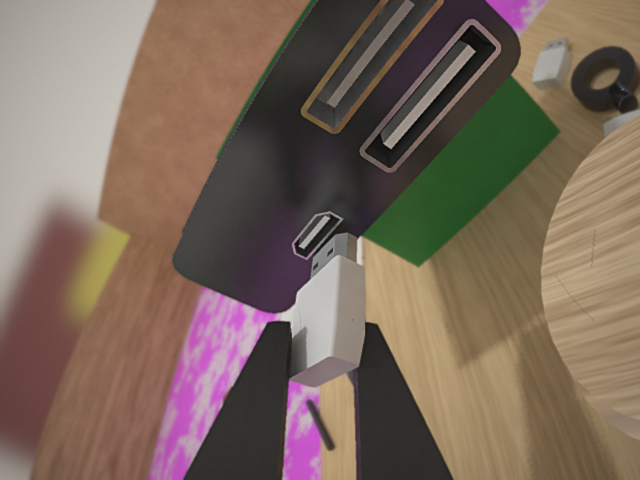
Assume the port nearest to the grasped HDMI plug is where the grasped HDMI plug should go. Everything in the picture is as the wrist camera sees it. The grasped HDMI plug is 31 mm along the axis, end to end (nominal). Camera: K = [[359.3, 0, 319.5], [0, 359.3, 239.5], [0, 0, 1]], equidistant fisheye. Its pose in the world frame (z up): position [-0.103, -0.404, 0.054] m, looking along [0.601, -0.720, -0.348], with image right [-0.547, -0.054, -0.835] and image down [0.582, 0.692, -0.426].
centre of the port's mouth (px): (313, 234)
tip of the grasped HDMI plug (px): (332, 249)
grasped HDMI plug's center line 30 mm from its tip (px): (321, 368)
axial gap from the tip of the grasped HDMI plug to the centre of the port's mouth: 1.4 mm
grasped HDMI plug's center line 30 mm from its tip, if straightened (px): (333, 362)
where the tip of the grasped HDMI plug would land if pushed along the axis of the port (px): (332, 245)

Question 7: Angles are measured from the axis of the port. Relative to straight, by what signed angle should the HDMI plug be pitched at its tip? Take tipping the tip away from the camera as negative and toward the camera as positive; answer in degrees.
-6°

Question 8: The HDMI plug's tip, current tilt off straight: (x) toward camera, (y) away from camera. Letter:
x

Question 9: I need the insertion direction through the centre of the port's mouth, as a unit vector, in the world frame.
[0.07, -1.00, 0.00]

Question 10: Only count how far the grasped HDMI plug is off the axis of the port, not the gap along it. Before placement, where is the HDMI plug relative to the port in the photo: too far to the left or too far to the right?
It's too far to the right.

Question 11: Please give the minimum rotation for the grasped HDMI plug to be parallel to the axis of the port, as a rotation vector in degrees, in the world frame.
[0, 0, 7]

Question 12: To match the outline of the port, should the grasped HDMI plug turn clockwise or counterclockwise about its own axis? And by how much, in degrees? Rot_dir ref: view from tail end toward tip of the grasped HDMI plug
clockwise, 1 degree

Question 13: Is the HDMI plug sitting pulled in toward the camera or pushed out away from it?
Pushed out away from the camera, 3.2 mm.

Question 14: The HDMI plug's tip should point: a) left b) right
a

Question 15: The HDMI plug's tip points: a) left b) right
b
